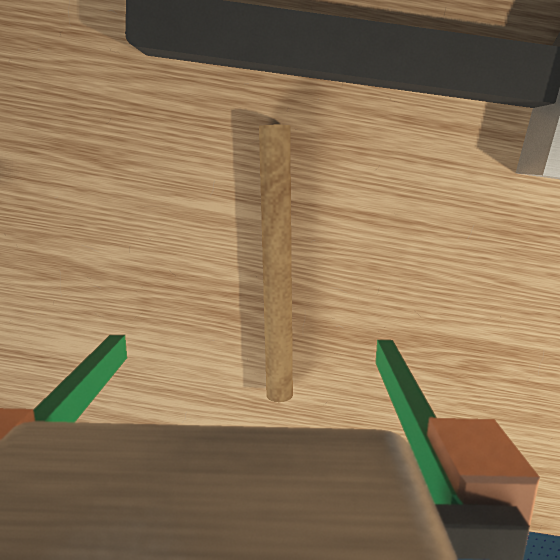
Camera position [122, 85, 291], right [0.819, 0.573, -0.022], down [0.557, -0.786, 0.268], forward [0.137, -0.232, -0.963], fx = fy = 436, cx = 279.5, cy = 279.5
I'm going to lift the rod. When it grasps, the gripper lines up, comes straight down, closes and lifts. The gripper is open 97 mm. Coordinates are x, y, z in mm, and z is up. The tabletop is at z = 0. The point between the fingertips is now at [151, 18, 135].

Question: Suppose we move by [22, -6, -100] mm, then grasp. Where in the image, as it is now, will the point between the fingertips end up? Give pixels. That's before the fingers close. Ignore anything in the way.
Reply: [289, 307]

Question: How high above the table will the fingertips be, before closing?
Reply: 35 mm

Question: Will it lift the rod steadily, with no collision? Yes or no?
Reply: No

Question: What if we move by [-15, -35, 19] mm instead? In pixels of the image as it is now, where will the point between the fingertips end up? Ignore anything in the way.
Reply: [157, 418]

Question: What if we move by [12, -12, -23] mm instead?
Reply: [262, 360]

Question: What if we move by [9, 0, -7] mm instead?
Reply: [270, 352]

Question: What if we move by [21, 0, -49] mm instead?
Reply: [293, 329]

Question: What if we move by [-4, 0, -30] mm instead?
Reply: [249, 315]

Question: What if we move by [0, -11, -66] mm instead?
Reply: [250, 311]

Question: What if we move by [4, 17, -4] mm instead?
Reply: [283, 316]

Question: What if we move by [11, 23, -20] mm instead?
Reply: [306, 301]
